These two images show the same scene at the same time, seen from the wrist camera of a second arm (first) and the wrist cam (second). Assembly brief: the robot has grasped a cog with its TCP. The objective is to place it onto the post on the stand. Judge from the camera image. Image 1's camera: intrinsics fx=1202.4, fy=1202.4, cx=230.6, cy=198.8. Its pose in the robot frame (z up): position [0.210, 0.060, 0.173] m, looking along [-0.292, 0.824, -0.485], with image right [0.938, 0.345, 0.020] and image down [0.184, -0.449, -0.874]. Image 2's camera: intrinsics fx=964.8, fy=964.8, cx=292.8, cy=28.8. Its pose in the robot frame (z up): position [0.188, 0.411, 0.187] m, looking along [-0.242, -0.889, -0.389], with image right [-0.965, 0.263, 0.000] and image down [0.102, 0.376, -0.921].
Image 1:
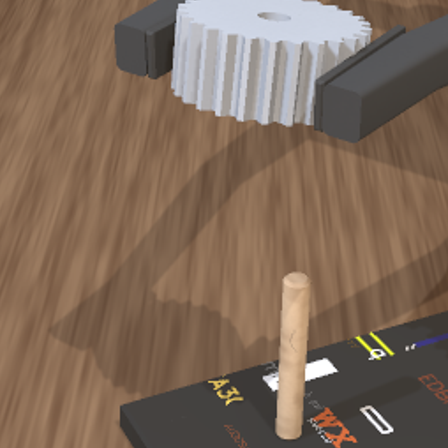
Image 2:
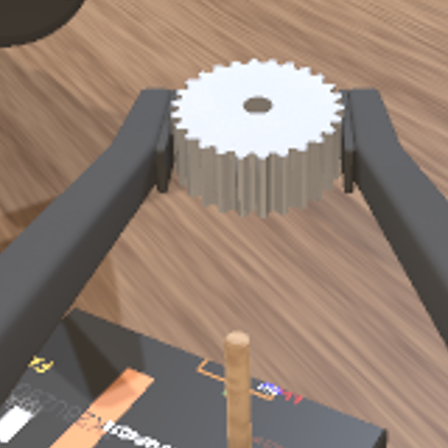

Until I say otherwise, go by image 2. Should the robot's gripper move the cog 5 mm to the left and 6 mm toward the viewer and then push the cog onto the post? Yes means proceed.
No. Swing the cog's top 7 degrees away from the viewer, pivoting on its bottom. Then make that move, and slide it straight on.
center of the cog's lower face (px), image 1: (266, 93)
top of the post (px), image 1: (297, 277)
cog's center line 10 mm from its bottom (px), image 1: (272, 38)
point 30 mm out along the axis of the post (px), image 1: (305, 139)
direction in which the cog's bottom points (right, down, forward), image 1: [-0.09, 0.92, 0.38]
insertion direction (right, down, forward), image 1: [-0.02, 0.87, 0.48]
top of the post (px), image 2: (236, 337)
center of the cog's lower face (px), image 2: (258, 161)
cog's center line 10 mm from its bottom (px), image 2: (258, 121)
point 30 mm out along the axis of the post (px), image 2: (233, 218)
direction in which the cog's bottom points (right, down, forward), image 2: [-0.01, 0.86, 0.51]
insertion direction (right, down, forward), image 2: [0.00, 0.92, 0.39]
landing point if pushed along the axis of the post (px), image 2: (261, 319)
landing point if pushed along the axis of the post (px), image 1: (259, 282)
